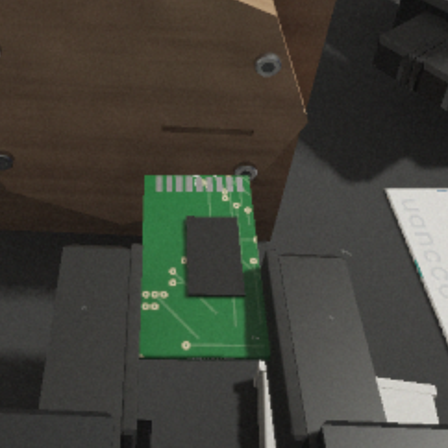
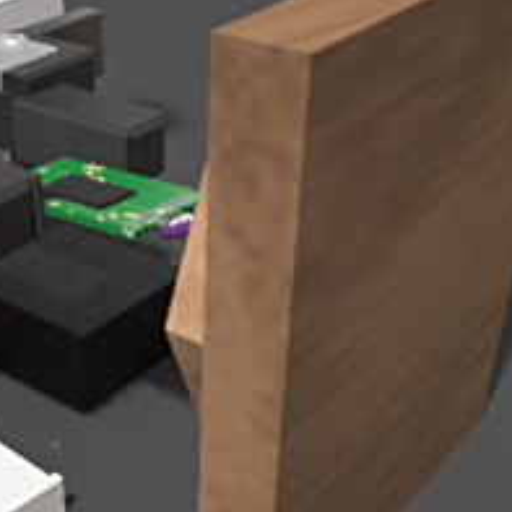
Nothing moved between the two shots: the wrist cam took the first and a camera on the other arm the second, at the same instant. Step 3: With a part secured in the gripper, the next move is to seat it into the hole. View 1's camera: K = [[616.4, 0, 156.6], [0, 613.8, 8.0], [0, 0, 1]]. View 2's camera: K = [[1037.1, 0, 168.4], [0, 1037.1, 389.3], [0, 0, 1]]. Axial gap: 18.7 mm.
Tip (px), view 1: (196, 177)
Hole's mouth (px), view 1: (207, 131)
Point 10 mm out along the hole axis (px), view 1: (210, 164)
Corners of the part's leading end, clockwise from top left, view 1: (144, 174), (248, 175), (248, 179), (144, 179)
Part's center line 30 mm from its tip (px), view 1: (203, 330)
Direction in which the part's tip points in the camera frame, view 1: [0.01, -0.63, 0.78]
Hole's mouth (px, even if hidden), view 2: (253, 292)
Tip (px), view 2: (174, 216)
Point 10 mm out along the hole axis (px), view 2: (202, 273)
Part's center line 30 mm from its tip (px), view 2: (43, 180)
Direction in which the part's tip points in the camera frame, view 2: [0.79, 0.30, -0.53]
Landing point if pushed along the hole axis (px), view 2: (269, 248)
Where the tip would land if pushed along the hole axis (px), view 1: (193, 111)
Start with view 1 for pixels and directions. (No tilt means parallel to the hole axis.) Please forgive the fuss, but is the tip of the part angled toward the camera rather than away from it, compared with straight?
Yes
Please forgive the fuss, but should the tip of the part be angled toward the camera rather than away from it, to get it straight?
No
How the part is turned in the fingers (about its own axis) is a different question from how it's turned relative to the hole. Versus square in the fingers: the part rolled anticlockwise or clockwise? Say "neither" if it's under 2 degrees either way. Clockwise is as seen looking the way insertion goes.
Anticlockwise
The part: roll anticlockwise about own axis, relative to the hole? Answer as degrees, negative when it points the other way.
3.9
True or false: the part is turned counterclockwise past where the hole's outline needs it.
True
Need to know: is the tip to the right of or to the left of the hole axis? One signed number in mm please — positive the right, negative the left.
-3.1
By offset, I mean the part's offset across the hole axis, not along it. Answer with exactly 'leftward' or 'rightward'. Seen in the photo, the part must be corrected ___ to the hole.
rightward
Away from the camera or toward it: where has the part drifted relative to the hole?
Toward it
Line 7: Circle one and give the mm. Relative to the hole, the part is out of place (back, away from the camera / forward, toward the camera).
Forward, toward the camera, 6.6 mm
